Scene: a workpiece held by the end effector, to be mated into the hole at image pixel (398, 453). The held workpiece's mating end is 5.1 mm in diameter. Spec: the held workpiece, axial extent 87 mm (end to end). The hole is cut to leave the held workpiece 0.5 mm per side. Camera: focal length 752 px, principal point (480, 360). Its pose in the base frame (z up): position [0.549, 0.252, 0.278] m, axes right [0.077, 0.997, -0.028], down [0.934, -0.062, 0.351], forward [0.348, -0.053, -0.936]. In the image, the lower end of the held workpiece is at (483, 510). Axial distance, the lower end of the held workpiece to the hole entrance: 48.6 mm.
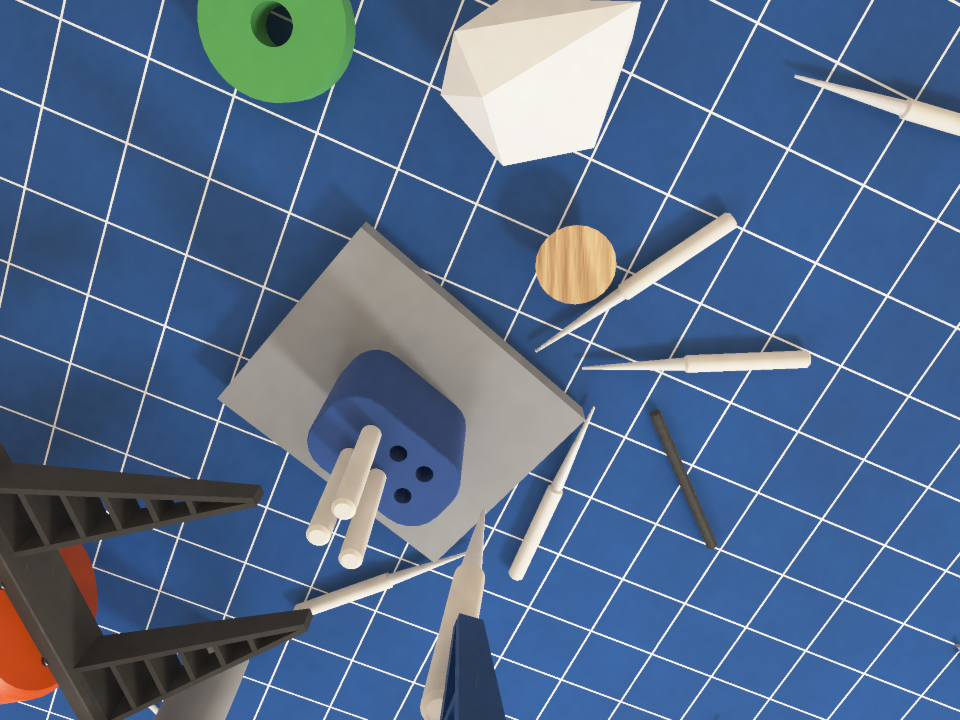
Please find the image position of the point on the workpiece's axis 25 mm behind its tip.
(475, 548)

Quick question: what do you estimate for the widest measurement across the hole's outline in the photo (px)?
18

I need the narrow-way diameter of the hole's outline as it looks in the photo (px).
16

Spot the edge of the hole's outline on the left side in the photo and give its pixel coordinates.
(389, 452)

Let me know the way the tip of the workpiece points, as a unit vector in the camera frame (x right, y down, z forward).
[0.08, -0.16, 0.98]

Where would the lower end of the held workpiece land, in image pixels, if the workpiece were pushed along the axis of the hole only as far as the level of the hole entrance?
(487, 430)

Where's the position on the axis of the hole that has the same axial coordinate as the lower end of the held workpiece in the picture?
(375, 537)

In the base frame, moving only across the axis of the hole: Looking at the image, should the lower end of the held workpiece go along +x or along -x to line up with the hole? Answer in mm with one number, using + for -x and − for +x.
-6.6

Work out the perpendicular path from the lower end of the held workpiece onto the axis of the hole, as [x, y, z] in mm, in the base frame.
[6.6, -30.1, 0.0]

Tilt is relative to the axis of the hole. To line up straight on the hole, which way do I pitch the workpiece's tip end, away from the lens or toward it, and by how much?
Toward the lens, 11°

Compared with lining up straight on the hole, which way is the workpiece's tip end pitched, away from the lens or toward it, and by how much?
Away from the lens, 11°

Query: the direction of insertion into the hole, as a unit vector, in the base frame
[0.00, 0.00, -1.00]

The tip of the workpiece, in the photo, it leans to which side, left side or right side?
right

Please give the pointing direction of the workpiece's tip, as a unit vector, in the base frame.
[0.20, 0.04, -0.98]

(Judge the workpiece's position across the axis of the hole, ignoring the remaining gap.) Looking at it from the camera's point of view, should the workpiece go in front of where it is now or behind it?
behind

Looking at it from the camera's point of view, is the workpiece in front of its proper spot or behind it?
front

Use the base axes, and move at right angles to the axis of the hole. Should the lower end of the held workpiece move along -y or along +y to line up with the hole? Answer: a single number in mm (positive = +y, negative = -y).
-30.1
